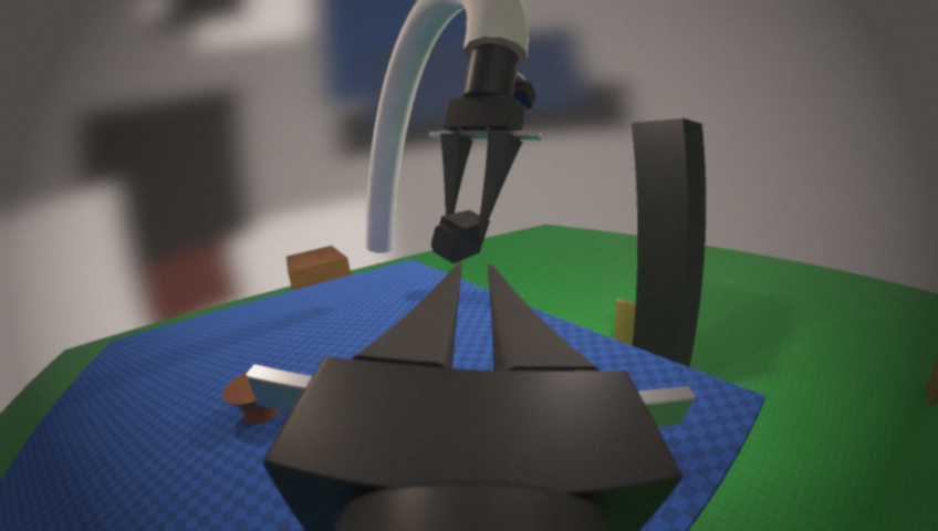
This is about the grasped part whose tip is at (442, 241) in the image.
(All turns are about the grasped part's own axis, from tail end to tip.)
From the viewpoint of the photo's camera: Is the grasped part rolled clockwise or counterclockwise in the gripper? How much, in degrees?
clockwise, 17 degrees
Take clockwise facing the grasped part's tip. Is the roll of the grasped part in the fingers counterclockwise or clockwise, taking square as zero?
clockwise
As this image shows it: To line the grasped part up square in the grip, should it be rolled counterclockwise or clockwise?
counterclockwise
